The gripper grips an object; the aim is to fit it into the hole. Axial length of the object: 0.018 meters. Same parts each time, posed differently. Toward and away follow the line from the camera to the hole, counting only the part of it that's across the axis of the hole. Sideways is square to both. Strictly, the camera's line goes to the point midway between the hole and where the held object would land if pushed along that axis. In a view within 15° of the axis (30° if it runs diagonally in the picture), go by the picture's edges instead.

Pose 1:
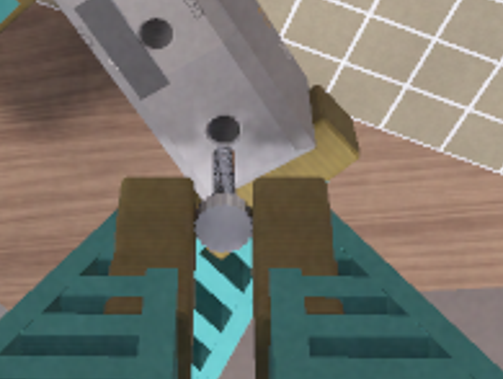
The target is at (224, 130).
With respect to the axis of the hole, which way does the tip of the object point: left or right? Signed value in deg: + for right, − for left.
0.0
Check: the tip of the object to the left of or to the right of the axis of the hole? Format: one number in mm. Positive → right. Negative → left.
0.0
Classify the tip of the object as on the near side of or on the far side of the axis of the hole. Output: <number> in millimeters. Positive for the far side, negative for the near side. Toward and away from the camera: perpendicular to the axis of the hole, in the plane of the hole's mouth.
0.0
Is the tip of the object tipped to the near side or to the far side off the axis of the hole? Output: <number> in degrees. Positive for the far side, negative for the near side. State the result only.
0.0
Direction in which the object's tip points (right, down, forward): [0.03, -0.56, 0.83]
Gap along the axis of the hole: 6.3 mm

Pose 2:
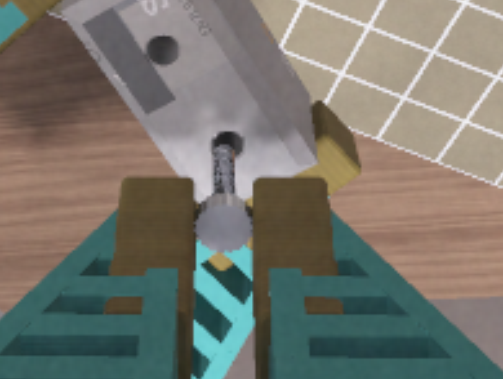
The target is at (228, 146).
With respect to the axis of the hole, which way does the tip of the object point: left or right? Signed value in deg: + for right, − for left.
0.0
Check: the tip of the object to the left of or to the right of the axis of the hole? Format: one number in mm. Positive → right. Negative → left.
-0.6
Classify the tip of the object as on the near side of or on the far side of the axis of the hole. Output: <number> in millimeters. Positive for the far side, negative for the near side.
-2.9
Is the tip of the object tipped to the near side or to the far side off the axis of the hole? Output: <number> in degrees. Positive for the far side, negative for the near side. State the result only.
0.0
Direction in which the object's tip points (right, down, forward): [0.03, -0.56, 0.83]
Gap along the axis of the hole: 7.1 mm

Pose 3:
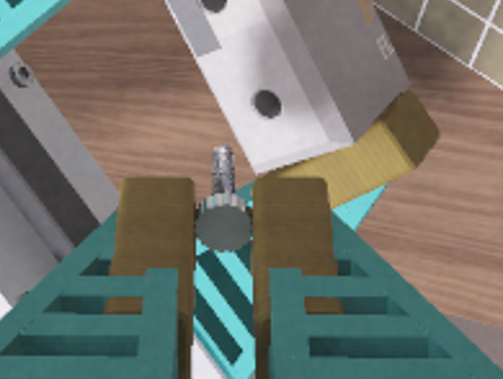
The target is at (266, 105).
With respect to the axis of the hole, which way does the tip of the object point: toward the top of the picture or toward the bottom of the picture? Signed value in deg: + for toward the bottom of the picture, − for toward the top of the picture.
-21.9
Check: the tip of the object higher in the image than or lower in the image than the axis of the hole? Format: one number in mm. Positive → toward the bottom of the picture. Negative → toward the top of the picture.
1.0
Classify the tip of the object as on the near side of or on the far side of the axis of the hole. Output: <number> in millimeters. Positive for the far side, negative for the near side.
-0.7
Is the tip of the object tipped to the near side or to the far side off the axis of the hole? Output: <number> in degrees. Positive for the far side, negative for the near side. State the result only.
19.4
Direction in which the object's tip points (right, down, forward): [0.03, -0.56, 0.83]
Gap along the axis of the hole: 14.6 mm

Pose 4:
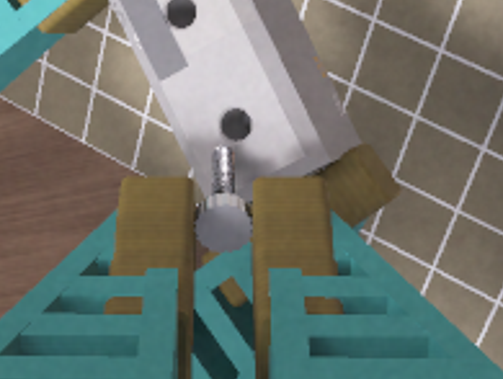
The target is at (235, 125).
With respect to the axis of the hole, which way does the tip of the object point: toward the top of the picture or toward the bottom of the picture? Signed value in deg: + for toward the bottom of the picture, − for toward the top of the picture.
-28.9
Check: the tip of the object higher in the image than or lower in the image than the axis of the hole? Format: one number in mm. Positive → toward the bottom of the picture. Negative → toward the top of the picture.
3.4
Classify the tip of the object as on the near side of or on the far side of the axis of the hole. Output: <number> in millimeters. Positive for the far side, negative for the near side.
1.9
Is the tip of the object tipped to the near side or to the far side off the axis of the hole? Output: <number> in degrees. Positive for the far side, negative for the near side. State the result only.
10.5
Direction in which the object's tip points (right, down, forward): [0.03, -0.56, 0.83]
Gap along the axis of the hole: 2.1 mm

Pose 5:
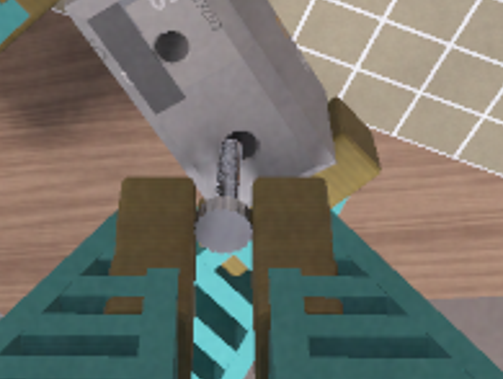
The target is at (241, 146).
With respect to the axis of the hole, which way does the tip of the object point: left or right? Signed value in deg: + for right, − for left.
3.4
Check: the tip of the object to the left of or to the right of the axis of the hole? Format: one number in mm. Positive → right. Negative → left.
-1.3
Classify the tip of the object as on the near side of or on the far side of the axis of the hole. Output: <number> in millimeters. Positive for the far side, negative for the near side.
-0.1
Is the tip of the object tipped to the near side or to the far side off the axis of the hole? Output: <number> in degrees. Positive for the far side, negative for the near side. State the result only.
-4.8
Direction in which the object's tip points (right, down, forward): [0.09, -0.63, 0.77]
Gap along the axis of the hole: 0.3 mm

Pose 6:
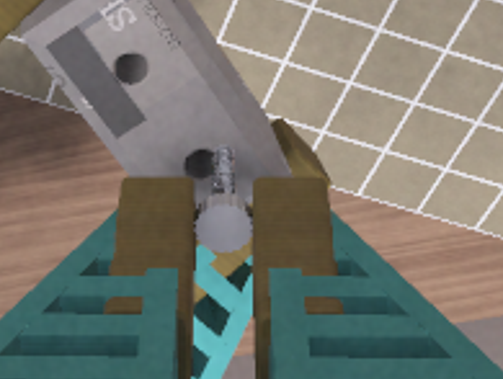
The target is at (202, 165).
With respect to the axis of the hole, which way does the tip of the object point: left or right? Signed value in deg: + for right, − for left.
9.3
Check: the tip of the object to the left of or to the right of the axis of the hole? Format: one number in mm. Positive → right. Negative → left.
3.2
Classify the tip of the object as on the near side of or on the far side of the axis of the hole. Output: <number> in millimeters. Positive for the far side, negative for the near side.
-0.8
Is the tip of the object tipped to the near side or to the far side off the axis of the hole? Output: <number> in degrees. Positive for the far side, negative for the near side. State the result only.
-1.7
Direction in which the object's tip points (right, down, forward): [0.03, -0.56, 0.83]
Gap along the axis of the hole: 0.4 mm

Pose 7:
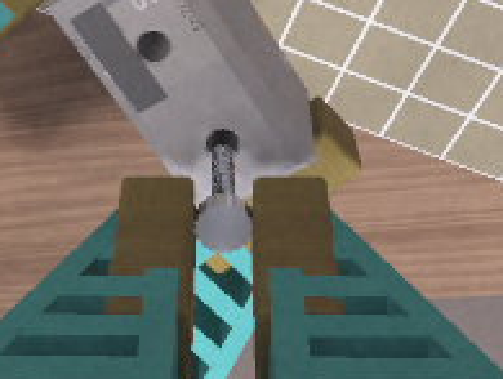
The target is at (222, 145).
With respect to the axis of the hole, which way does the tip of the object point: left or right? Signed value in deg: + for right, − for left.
-0.4
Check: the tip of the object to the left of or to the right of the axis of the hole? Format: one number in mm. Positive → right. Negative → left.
0.0
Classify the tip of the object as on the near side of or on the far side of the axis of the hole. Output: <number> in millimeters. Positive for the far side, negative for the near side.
0.1
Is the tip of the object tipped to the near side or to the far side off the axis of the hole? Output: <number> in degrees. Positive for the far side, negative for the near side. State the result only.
-0.1
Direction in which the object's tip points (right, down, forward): [0.02, -0.56, 0.82]
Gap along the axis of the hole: 2.3 mm

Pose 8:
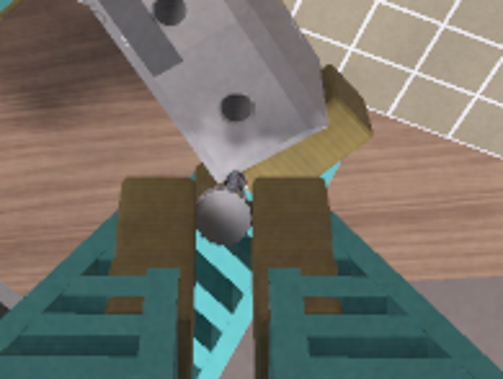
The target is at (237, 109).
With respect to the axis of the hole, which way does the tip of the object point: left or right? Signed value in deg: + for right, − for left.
5.8
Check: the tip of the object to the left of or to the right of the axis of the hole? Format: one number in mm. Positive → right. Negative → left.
-0.2
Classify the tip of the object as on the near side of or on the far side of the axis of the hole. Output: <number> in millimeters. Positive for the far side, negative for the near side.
6.6
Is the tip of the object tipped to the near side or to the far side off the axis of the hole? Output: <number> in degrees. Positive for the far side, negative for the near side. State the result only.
17.1
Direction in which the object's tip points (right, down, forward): [0.14, -0.30, 0.94]
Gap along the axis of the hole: 7.9 mm
